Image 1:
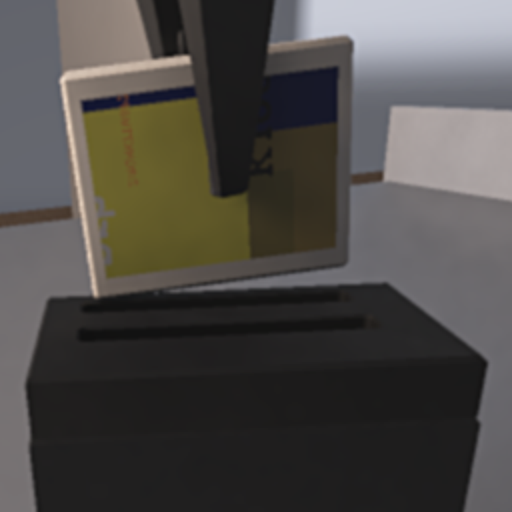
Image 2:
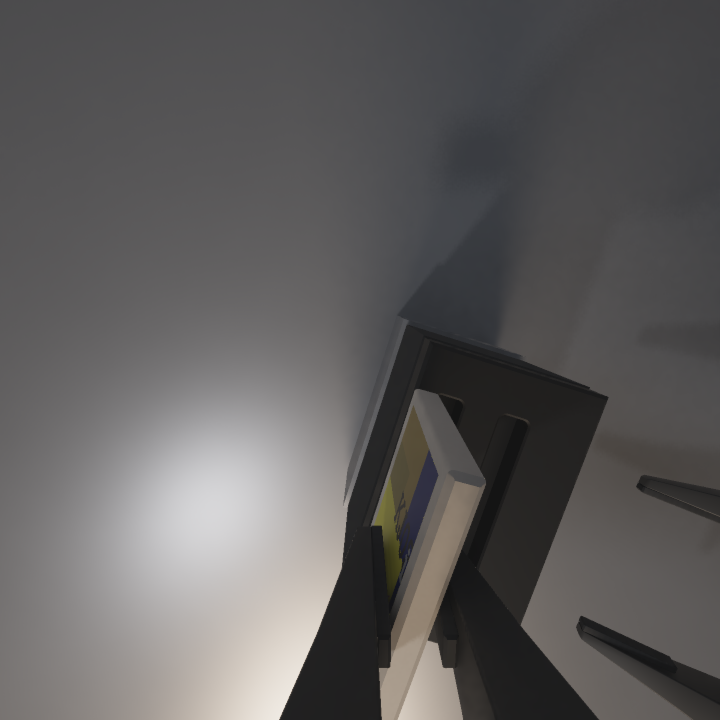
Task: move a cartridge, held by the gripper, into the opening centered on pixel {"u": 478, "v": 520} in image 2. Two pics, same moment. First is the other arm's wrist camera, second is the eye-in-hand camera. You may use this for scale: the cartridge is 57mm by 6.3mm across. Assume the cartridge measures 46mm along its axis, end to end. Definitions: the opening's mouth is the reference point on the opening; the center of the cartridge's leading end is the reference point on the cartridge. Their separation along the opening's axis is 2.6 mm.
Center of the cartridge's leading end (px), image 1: (220, 280)
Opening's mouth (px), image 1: (228, 327)
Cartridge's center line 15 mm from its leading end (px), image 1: (216, 213)
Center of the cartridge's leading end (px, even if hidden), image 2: (393, 491)
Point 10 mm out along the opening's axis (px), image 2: (488, 539)
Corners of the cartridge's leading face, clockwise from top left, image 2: (417, 391), (433, 396), (371, 582), (356, 578)
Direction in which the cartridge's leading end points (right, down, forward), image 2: [0.00, -0.21, 0.98]
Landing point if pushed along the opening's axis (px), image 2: (393, 487)
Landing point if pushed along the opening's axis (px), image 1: (220, 292)
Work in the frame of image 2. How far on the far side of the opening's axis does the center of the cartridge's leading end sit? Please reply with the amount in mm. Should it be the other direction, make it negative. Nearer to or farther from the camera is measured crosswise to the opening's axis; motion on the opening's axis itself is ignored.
-15.9
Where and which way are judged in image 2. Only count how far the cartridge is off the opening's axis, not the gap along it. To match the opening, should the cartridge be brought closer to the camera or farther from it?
Farther
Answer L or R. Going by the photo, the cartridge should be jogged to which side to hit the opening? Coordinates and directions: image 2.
R
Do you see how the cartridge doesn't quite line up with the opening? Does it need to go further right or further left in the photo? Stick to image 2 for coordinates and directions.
It needs to go further right.
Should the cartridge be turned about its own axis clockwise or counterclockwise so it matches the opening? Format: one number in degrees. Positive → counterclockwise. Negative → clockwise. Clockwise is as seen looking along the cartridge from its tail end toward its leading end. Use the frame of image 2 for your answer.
-1
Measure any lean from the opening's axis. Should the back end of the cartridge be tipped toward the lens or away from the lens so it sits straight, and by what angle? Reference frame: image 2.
Toward the lens, 6°
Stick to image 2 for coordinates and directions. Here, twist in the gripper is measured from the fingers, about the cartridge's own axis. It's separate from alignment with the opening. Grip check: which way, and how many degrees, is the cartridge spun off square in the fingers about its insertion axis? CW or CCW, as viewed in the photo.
CW 16°
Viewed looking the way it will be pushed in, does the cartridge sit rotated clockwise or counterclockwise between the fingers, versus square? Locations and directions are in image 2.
clockwise
